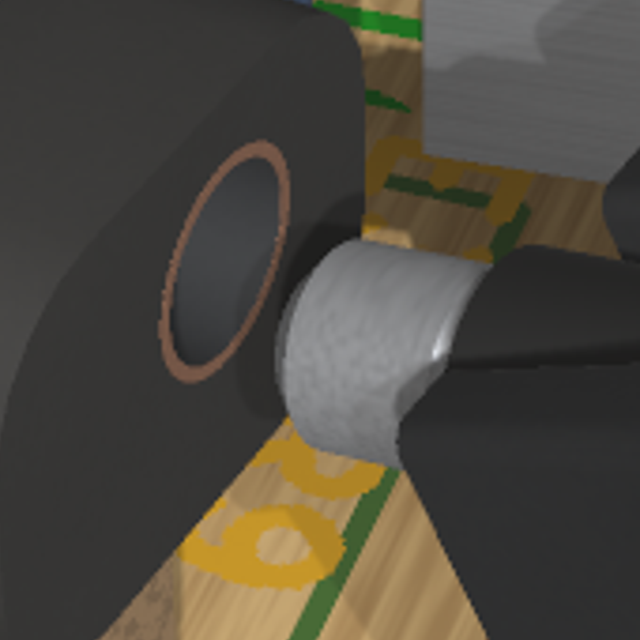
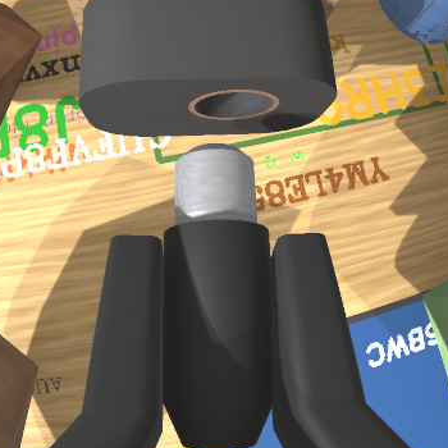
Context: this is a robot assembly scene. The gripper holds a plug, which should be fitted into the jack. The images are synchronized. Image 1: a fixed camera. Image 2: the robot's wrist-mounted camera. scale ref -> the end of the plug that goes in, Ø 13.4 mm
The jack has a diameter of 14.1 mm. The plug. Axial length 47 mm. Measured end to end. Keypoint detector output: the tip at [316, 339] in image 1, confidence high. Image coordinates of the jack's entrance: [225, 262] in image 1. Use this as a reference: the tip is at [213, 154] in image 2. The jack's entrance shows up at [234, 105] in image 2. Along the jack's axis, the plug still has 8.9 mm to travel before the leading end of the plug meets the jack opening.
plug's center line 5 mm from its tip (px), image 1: [385, 354]
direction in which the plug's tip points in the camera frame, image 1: [-0.78, -0.17, 0.61]
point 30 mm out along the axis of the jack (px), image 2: [243, 278]
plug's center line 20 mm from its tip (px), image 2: [217, 271]
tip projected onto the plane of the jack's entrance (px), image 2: [211, 105]
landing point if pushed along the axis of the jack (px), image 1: [193, 294]

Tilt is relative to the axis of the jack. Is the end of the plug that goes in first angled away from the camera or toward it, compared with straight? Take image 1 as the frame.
away

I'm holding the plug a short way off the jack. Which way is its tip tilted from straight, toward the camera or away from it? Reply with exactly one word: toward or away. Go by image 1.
away

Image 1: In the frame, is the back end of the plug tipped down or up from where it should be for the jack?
up

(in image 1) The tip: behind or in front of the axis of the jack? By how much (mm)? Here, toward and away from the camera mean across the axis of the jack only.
3.1 mm in front
